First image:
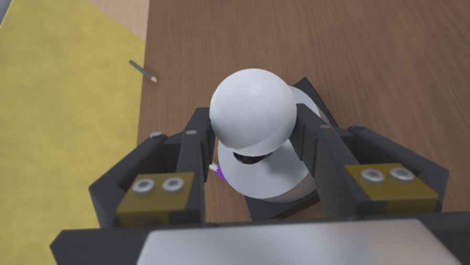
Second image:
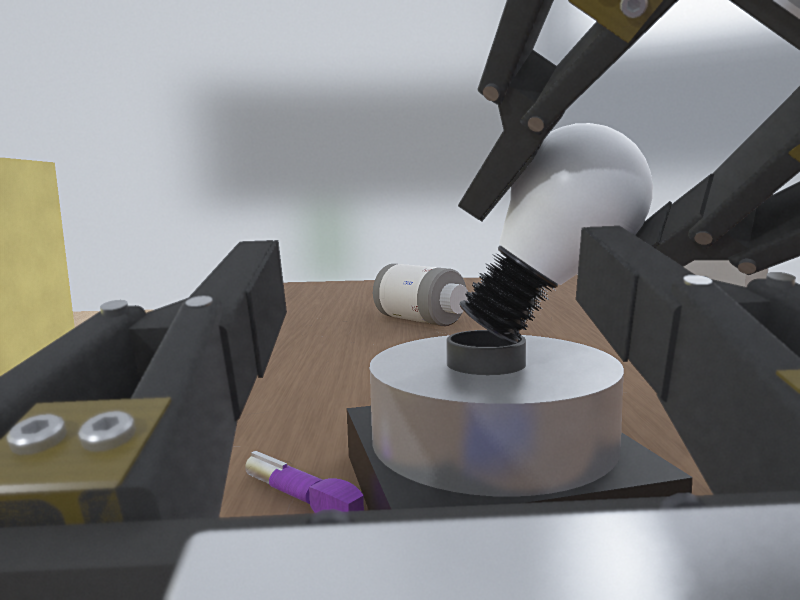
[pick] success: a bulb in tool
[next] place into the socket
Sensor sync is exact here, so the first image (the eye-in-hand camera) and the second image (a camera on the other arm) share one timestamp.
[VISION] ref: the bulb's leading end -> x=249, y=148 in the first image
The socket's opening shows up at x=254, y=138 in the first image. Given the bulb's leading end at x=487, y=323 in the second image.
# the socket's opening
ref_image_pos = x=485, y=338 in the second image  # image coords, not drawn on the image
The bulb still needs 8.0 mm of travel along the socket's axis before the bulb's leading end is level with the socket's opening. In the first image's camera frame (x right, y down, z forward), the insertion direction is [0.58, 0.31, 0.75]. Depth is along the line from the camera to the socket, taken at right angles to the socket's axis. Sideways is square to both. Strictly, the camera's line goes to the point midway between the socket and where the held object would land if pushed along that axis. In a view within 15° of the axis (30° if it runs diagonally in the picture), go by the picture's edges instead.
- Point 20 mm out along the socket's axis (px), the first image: x=239, y=129
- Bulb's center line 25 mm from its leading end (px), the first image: x=250, y=135
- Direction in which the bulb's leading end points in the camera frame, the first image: [0.01, 0.40, 0.92]
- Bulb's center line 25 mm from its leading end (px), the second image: x=527, y=266
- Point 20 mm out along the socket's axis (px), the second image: x=485, y=286
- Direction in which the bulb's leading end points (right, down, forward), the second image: [-0.55, 0.82, 0.19]
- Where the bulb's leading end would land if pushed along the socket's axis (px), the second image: x=487, y=345
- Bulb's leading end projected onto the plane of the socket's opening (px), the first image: x=254, y=151
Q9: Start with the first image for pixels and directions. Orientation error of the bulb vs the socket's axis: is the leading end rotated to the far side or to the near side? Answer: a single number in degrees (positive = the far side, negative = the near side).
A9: 29
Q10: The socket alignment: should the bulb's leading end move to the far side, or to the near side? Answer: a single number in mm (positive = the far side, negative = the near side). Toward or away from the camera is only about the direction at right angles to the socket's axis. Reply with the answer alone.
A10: 6.3
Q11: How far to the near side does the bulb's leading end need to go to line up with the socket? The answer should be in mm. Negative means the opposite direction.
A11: -6.3
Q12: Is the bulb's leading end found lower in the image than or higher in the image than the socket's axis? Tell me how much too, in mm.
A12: Lower, 8.6 mm
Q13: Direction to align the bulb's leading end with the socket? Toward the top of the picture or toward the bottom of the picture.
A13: Up
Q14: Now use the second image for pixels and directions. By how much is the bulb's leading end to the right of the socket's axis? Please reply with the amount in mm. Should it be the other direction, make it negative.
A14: 0.4
